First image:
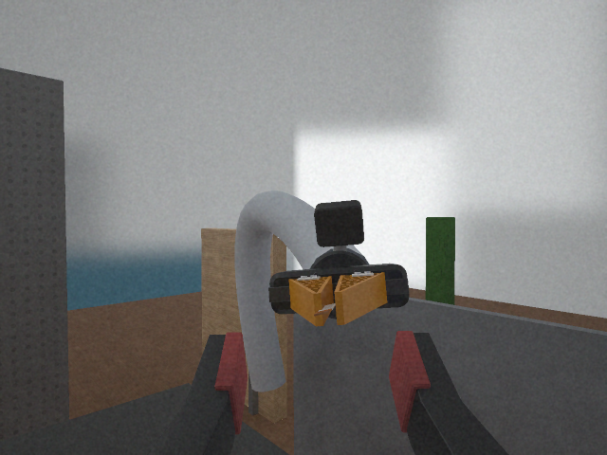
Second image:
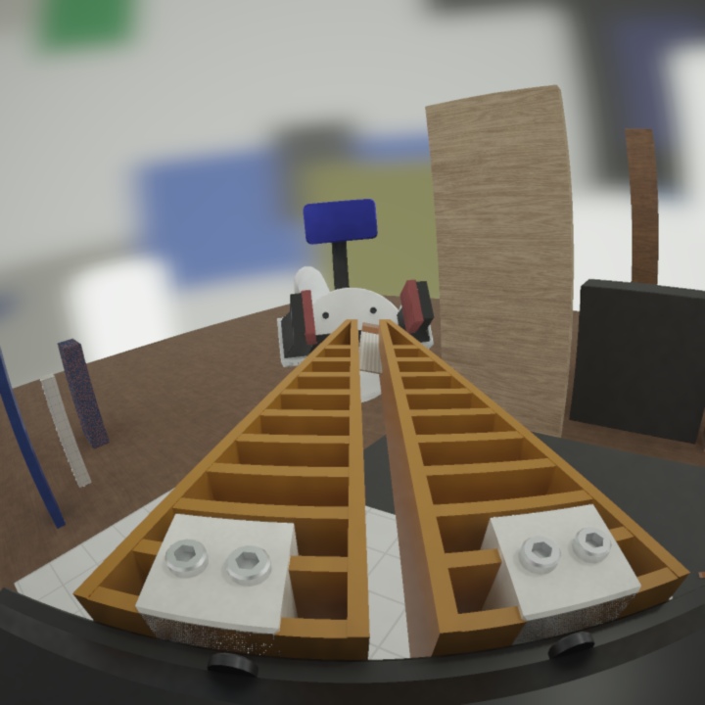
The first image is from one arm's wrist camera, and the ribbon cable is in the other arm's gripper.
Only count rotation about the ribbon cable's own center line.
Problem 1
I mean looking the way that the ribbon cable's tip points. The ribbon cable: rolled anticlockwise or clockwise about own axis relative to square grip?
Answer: clockwise
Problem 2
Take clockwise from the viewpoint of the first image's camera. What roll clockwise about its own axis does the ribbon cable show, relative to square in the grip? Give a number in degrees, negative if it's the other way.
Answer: -10
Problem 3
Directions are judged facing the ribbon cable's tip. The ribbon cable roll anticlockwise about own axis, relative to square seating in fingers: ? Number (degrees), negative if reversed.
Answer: 10
